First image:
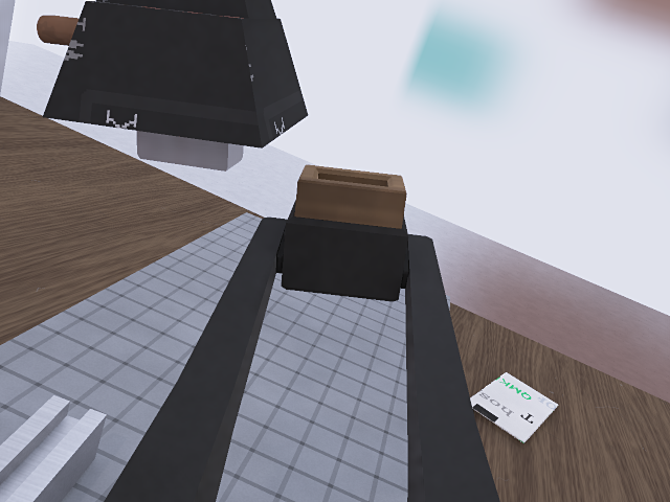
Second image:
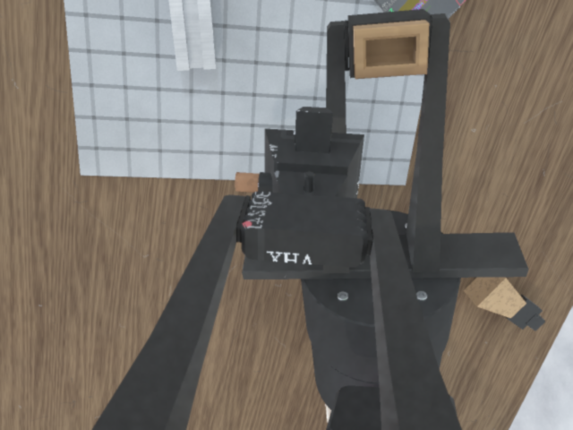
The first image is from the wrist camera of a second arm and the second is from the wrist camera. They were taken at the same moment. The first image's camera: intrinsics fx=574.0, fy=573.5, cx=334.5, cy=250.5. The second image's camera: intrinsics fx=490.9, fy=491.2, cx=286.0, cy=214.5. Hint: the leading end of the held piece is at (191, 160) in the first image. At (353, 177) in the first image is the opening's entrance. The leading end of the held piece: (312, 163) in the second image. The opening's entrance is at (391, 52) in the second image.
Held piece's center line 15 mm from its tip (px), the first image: (191, 58)
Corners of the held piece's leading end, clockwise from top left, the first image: (140, 158), (160, 149), (240, 161), (225, 171)
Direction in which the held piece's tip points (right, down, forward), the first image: [-0.10, 0.92, 0.39]
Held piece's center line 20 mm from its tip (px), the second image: (309, 191)
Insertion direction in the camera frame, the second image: [0.10, -0.48, 0.87]
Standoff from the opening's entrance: 0.7 cm
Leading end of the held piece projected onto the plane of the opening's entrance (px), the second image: (313, 154)
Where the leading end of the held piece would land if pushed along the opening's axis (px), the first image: (190, 205)
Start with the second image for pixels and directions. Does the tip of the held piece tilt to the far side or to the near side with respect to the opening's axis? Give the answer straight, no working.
Near side
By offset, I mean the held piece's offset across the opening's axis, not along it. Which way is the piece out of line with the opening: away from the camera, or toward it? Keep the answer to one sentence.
It is out of line away from the camera.
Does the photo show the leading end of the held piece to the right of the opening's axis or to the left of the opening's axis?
Left
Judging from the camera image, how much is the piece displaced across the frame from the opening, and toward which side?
26 mm toward the left
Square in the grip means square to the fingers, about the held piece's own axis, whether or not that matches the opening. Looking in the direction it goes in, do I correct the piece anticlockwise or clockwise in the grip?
clockwise
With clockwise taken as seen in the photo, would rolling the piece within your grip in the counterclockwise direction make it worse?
Yes
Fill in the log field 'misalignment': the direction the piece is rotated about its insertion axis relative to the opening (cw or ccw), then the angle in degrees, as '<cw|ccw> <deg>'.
cw 7
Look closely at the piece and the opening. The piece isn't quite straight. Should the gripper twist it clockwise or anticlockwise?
anticlockwise
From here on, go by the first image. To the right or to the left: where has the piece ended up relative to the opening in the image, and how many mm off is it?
To the left, 29 mm
